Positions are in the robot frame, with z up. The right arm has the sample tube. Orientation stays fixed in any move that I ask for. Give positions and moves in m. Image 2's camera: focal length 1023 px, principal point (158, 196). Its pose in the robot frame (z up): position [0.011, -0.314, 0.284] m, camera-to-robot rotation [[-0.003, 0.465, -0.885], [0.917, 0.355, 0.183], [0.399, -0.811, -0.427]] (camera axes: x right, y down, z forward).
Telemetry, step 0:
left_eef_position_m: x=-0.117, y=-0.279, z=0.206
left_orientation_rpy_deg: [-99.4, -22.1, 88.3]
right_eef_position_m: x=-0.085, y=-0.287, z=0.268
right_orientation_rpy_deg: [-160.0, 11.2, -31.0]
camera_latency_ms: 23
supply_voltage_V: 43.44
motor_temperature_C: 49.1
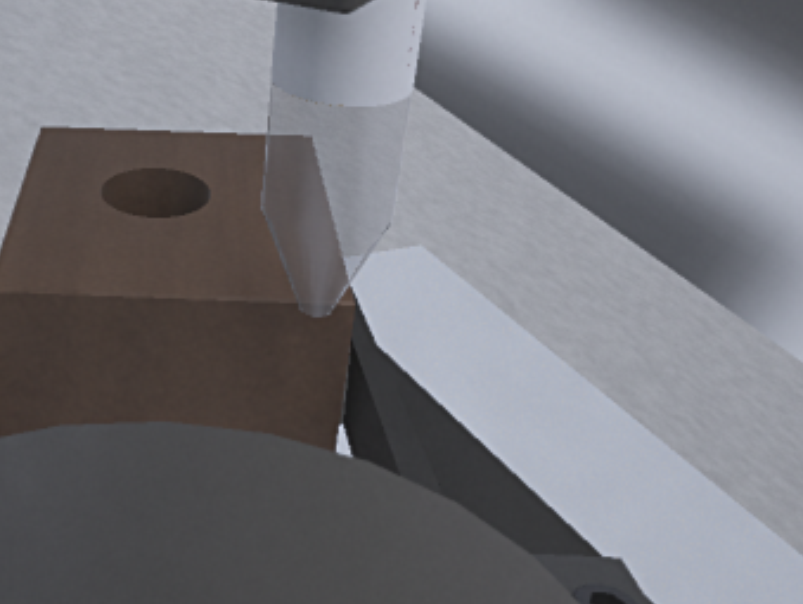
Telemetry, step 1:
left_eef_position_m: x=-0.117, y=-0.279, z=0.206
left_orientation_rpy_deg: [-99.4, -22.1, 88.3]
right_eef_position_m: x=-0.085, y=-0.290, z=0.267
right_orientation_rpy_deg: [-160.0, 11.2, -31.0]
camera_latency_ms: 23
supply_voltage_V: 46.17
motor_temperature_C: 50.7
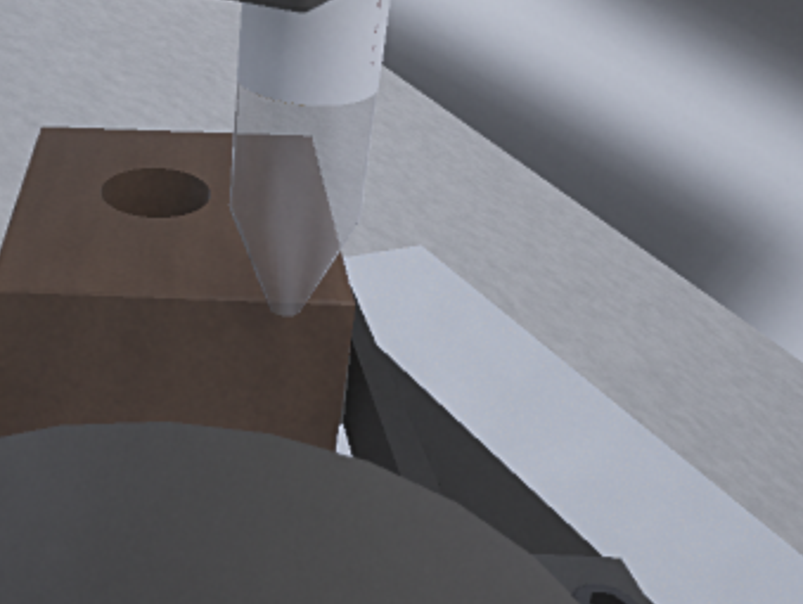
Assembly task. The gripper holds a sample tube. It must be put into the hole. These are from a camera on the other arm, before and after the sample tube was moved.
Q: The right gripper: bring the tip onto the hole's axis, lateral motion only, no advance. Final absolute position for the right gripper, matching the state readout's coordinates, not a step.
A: x=-0.113, y=-0.303, z=0.261
